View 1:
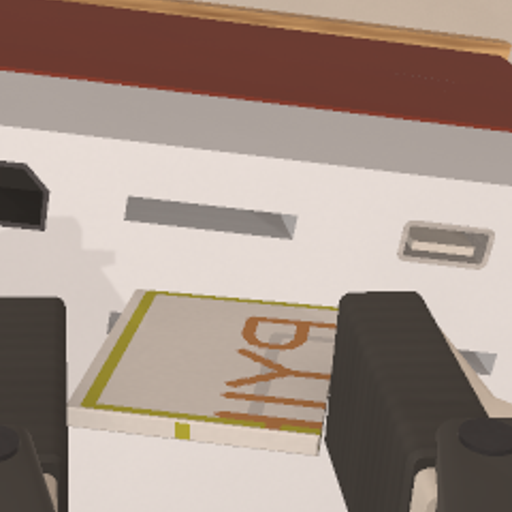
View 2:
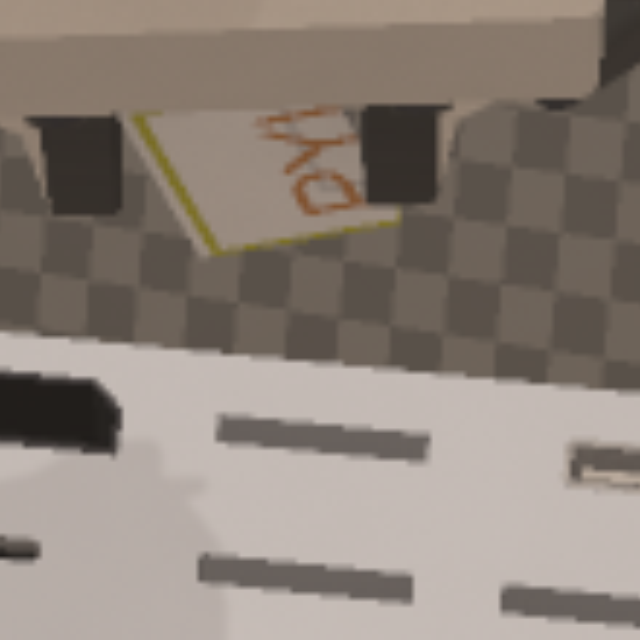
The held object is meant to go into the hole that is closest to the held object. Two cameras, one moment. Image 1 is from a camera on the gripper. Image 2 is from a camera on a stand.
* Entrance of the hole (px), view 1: (210, 218)
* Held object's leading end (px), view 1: (236, 305)
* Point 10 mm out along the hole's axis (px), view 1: (219, 242)
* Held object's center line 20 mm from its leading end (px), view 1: (209, 377)
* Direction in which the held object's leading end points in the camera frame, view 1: [0.26, -0.38, 0.89]
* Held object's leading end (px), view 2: (301, 234)
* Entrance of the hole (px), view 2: (322, 438)
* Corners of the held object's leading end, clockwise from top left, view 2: (202, 243), (402, 208), (402, 224), (202, 259)
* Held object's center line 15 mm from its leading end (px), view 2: (264, 167)
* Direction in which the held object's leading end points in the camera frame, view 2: [0.35, 0.51, 0.78]
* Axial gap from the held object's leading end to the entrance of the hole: 42.0 mm
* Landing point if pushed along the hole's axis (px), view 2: (304, 403)
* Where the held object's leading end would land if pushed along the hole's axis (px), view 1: (198, 187)

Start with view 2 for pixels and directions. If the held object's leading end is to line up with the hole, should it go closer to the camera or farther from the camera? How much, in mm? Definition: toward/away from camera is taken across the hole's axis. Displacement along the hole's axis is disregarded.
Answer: 4.8 mm closer

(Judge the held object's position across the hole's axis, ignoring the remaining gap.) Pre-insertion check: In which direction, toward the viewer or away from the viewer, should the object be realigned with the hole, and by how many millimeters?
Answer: Toward the viewer, 4.8 mm

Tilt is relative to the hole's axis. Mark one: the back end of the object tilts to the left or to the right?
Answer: left

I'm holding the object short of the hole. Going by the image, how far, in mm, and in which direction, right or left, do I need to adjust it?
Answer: 2.1 mm, right

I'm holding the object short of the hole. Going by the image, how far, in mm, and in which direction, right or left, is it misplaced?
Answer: 2.1 mm, left

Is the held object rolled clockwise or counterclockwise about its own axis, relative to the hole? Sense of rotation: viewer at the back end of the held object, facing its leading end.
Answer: Counterclockwise

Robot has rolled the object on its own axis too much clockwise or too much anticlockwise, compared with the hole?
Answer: anticlockwise

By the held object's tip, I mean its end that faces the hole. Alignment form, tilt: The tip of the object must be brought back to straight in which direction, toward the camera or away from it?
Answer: The tip must be brought back 2° away from the camera.
